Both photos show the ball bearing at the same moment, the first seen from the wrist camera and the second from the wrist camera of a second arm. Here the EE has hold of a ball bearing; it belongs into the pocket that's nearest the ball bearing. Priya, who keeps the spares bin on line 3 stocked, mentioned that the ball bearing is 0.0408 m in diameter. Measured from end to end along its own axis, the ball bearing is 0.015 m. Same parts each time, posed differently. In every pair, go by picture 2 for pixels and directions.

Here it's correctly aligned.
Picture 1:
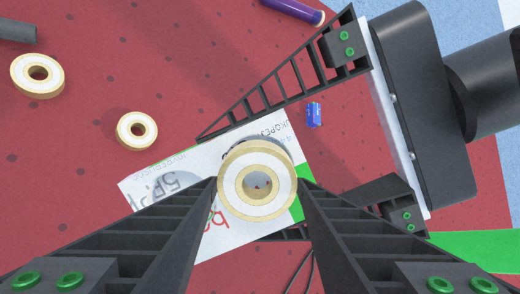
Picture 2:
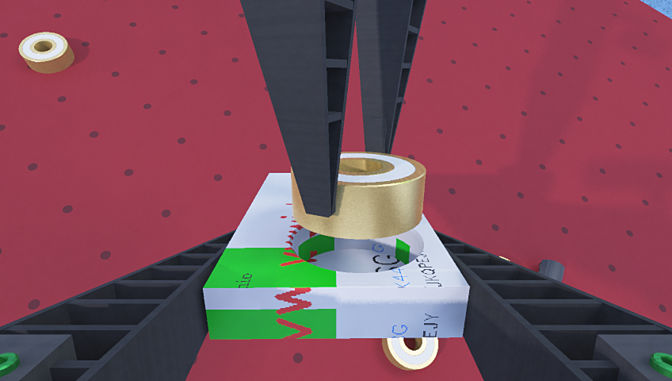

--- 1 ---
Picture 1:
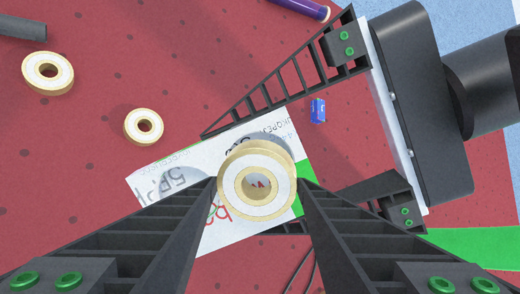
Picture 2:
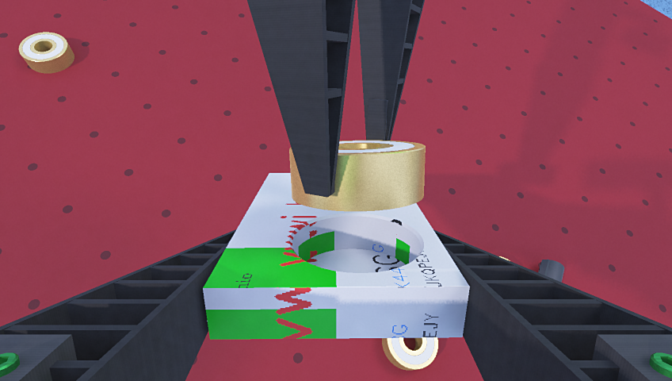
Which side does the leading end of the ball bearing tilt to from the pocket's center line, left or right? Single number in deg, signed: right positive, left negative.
+2
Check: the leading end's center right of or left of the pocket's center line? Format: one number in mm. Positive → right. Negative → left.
0.0
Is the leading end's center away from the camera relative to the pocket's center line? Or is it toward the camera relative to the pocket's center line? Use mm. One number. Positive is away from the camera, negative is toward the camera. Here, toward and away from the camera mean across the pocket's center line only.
0.0
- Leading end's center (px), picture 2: (357, 193)
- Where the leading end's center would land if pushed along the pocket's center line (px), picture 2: (356, 237)
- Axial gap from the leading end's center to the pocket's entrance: 15.3 mm
